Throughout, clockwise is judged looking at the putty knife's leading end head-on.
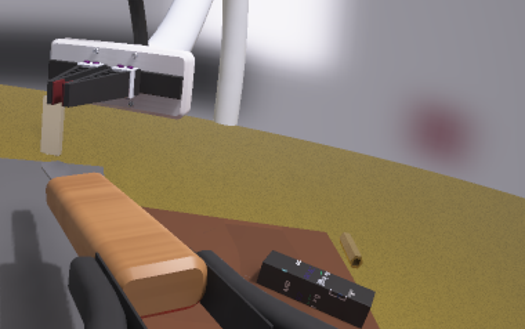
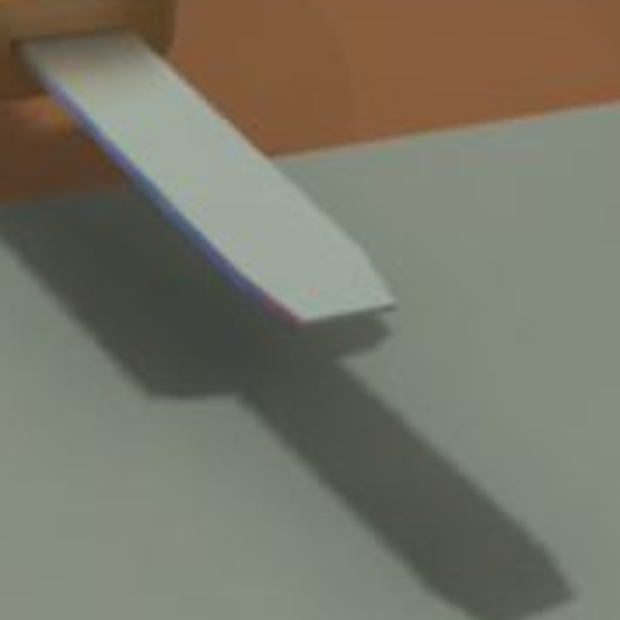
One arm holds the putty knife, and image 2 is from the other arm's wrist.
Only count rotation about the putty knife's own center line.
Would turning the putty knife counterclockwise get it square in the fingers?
yes
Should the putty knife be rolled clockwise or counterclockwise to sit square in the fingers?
counterclockwise
